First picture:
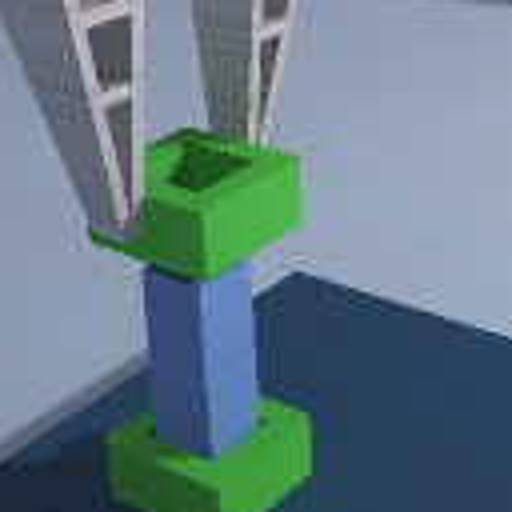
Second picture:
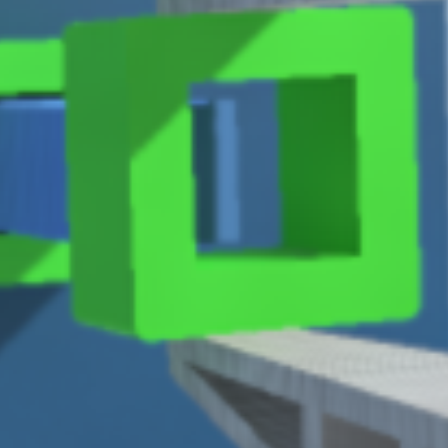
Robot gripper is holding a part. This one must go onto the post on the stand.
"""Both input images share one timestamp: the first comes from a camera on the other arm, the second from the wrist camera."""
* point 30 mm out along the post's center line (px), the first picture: (180, 66)
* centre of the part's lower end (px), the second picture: (201, 166)
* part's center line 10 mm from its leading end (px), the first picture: (192, 168)
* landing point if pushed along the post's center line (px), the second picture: (172, 164)
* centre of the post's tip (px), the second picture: (172, 174)
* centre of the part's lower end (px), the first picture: (197, 232)
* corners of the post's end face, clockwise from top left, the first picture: (141, 268), (192, 239), (249, 257), (199, 288)
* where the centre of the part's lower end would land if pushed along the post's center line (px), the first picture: (199, 261)

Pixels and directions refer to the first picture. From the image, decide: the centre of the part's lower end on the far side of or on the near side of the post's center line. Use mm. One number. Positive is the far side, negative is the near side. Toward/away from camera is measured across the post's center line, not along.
0.6

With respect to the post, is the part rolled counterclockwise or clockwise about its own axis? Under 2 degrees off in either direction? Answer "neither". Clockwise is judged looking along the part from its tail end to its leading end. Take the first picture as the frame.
neither
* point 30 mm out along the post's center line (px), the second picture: (408, 194)
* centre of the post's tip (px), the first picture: (195, 263)
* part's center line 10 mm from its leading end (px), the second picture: (273, 170)

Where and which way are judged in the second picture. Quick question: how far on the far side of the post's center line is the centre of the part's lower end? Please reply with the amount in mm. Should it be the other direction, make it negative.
-0.1
